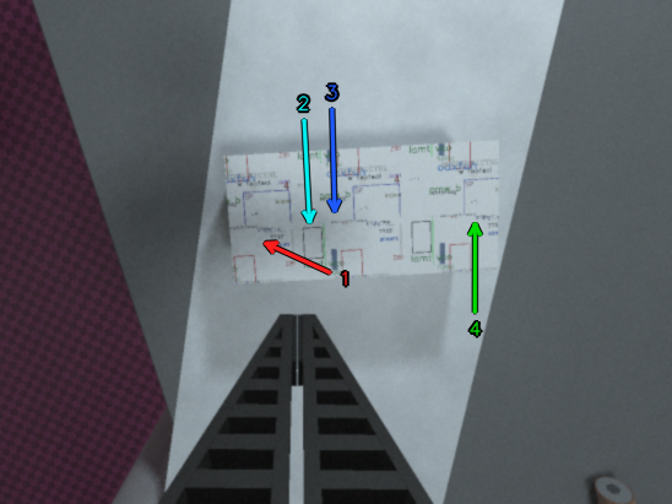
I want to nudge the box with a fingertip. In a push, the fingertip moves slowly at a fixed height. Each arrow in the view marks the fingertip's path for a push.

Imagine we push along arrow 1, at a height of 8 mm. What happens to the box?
It slides, and turns clockwise by about 10° (seen from above).
